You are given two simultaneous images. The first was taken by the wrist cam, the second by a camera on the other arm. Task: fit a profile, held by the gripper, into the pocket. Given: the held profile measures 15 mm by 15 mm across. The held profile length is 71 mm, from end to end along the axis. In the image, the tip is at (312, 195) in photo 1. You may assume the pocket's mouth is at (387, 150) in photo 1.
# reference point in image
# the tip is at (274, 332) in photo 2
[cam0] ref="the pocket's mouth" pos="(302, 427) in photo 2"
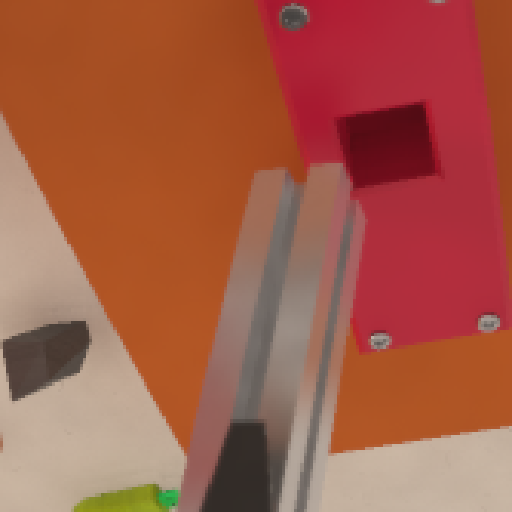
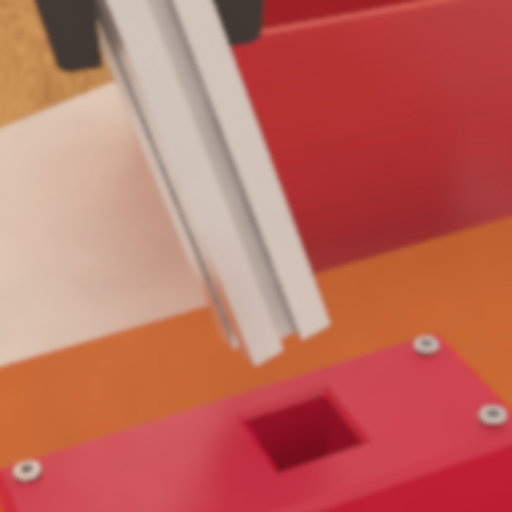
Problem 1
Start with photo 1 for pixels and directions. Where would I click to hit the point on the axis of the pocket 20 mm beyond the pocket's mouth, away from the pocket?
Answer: (396, 219)

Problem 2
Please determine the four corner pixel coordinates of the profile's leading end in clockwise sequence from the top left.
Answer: (255, 170), (342, 162), (366, 220), (285, 225)

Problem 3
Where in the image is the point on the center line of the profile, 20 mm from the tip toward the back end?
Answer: (291, 294)

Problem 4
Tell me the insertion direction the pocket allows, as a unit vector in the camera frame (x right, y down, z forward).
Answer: [-0.05, -0.78, 0.62]

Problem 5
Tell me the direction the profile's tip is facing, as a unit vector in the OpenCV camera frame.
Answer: [0.13, -0.90, 0.41]

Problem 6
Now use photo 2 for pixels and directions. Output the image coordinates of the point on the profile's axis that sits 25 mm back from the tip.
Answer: (225, 204)

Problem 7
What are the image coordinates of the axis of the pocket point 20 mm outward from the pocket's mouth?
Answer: (296, 331)

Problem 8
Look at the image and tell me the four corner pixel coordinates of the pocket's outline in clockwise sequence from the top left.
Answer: (242, 415), (324, 389), (364, 440), (279, 468)

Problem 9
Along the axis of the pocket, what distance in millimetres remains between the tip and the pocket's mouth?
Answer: 11.2 mm

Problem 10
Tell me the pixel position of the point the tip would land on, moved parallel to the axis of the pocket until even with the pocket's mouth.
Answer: (278, 383)

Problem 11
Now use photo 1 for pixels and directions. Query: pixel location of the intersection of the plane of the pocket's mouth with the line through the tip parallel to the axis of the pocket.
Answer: (311, 158)

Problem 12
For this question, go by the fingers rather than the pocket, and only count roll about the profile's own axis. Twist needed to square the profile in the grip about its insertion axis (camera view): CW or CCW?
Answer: CW

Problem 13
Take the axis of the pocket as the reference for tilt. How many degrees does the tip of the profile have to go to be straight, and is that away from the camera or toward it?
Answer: 14°, away from the camera

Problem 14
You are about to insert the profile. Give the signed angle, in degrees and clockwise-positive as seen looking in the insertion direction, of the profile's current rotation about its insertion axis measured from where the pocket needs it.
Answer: -3°

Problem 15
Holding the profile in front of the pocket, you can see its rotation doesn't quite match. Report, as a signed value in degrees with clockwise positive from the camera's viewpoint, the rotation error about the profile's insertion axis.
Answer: -3 degrees

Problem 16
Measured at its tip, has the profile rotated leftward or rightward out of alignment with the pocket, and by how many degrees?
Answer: Rightward, 11°

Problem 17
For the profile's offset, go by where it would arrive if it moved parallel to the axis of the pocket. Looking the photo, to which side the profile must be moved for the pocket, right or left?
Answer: Right

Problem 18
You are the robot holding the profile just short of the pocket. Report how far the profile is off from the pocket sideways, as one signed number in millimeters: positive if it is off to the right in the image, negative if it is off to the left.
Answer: -13.5 mm

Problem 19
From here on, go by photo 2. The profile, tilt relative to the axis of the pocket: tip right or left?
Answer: right
